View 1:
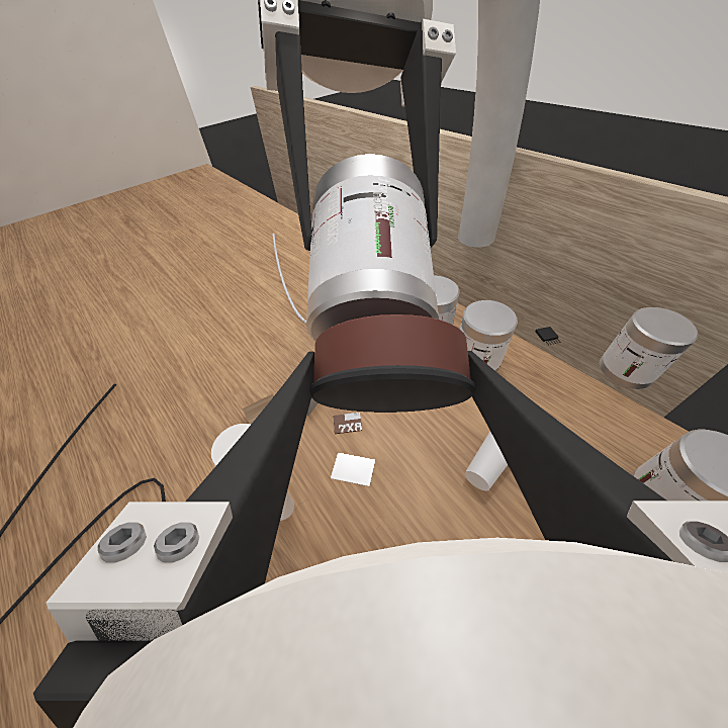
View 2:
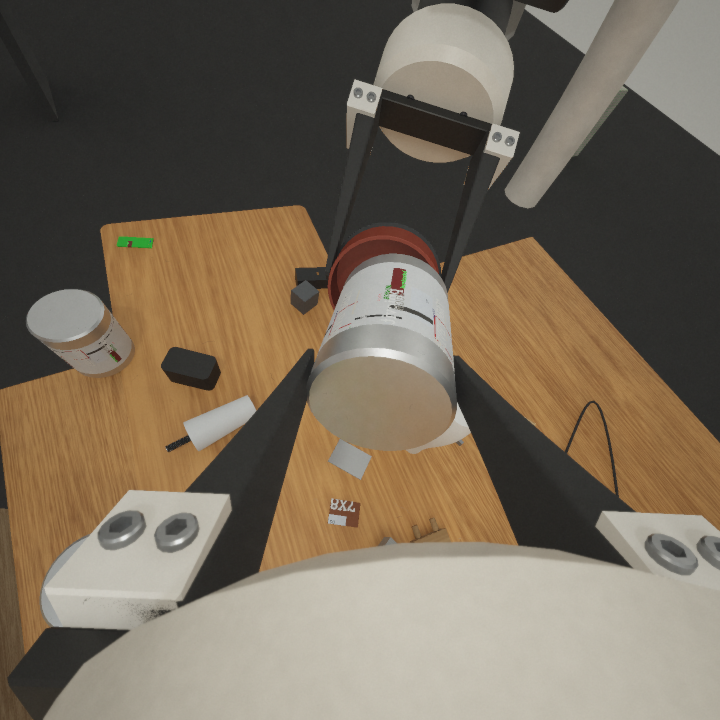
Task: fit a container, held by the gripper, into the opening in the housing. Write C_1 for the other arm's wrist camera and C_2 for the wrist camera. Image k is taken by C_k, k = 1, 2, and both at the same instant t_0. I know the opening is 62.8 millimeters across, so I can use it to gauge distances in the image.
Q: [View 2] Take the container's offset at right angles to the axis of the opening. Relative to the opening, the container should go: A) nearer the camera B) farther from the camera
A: A
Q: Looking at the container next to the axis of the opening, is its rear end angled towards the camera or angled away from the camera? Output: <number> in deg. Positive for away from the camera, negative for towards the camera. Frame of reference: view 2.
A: 5
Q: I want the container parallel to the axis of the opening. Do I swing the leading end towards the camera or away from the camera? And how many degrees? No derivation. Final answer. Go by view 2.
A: away, 5 degrees
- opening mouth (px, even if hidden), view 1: [389, 347]
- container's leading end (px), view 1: [372, 333]
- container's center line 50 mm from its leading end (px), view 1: [369, 247]
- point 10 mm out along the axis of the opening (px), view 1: [389, 326]
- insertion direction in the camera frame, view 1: [0.00, 0.95, -0.31]
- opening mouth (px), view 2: [382, 293]
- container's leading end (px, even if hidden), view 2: [393, 302]
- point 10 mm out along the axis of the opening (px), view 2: [380, 301]
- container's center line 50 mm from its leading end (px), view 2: [385, 359]
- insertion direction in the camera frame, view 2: [0.15, -0.59, 0.80]
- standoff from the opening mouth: 6.9 mm
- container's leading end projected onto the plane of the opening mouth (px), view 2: [394, 297]
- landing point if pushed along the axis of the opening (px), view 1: [373, 347]
